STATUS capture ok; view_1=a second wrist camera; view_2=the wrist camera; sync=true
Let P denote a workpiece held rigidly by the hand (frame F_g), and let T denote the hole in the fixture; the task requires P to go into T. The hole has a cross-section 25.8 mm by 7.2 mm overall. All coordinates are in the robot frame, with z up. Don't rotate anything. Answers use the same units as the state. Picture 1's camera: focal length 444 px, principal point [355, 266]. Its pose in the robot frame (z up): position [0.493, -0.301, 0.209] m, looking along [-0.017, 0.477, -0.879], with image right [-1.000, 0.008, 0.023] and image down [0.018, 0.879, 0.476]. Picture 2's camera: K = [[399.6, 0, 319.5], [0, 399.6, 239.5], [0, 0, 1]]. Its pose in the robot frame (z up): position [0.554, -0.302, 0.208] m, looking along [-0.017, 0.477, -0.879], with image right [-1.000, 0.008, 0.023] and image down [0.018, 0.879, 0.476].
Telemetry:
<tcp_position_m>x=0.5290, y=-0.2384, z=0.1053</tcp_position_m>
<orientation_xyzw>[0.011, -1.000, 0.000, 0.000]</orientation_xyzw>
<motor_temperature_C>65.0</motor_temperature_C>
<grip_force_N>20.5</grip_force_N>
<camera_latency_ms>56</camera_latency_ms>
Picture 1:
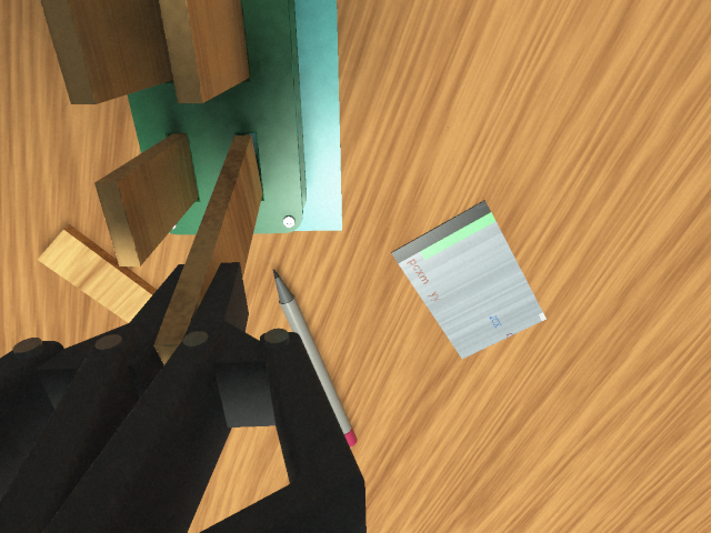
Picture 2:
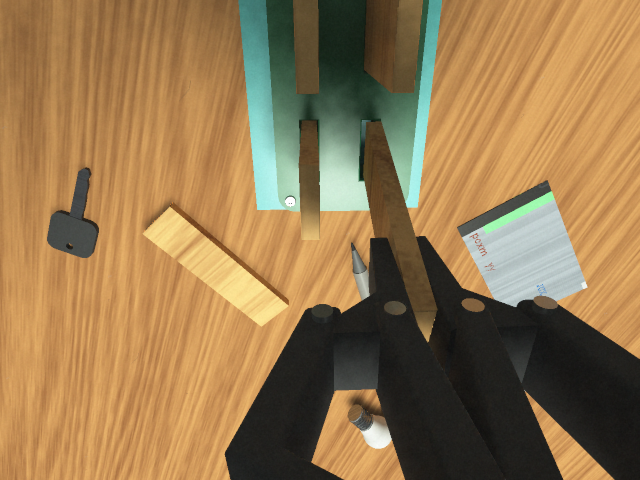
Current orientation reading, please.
[0.011, -1.000, 0.000, 0.000]

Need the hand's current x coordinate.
0.5290 m
